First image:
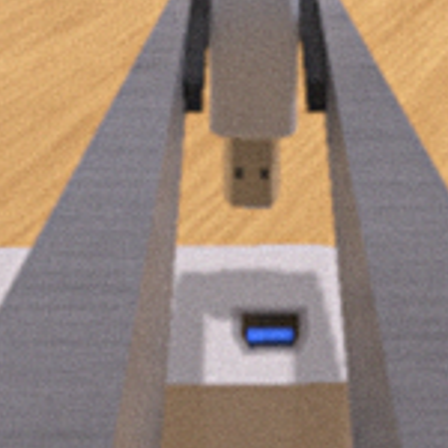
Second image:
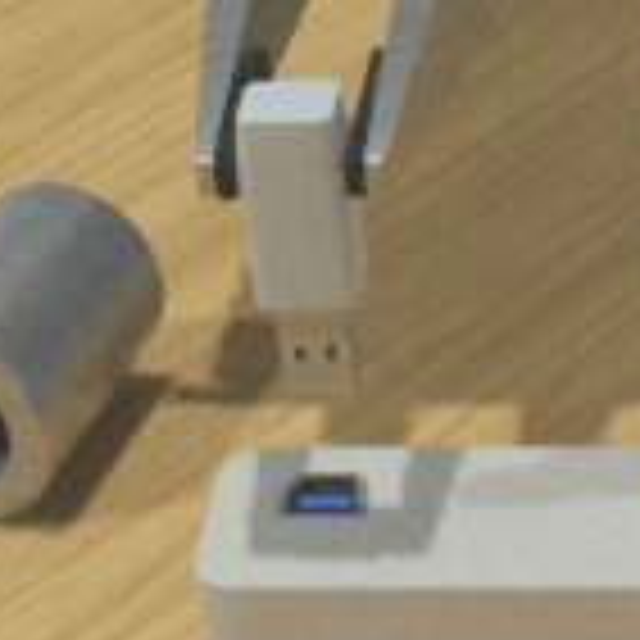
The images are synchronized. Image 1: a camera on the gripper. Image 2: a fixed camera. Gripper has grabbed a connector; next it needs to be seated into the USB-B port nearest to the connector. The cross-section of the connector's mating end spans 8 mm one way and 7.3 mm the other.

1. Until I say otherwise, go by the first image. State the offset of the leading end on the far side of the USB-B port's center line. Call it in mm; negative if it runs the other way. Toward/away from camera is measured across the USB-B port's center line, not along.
5.9
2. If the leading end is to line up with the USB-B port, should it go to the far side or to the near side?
near side
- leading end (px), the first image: (251, 195)
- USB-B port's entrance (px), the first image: (270, 330)
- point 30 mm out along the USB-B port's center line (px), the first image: (270, 148)
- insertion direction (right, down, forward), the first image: [0.01, 0.91, 0.41]
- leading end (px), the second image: (325, 380)
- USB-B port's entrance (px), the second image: (324, 495)
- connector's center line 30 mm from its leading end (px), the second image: (293, 140)
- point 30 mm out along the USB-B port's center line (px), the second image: (300, 267)
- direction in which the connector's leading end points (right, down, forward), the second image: [0.06, 0.73, 0.68]
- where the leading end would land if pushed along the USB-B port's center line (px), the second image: (339, 521)
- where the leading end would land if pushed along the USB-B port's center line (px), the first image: (252, 303)
